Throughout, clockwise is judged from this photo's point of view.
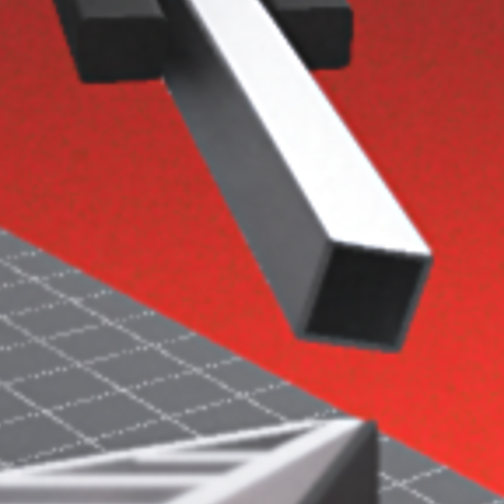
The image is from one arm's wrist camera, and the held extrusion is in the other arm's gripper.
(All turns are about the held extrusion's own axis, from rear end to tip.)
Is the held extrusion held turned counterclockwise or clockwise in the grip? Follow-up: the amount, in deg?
clockwise, 16°
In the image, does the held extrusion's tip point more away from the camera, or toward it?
toward
